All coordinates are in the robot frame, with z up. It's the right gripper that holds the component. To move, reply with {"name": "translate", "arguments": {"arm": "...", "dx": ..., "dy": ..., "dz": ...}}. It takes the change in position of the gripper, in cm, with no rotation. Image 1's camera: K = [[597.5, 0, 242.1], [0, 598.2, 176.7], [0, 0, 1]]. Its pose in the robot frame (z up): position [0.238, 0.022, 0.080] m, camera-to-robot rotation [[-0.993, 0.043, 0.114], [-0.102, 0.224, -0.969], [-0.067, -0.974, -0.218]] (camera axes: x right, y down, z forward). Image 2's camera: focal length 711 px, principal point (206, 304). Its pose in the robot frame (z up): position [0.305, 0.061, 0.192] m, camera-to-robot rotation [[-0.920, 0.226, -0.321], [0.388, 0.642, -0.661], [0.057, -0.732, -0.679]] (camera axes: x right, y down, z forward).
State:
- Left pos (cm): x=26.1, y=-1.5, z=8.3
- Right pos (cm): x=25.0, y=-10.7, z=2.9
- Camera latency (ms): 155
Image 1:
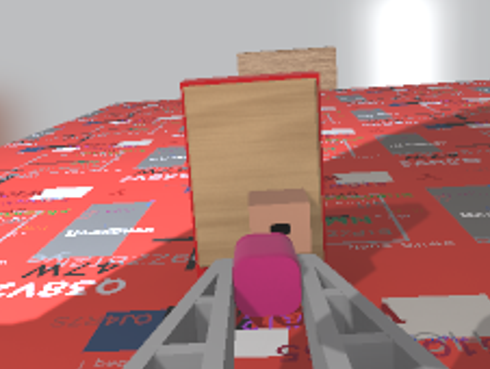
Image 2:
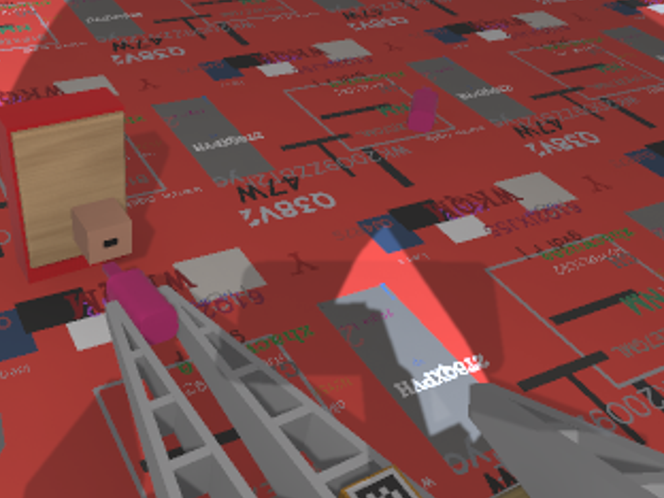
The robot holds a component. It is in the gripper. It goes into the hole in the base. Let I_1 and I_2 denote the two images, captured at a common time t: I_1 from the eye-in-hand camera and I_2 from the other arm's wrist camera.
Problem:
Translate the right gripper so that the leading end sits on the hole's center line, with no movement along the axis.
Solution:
{"name": "translate", "arguments": {"arm": "right", "dx": -0.5, "dy": 0.0, "dz": 0.1}}
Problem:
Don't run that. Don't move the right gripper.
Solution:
{"name": "translate", "arguments": {"arm": "right", "dx": 0.0, "dy": 0.0, "dz": 0.0}}
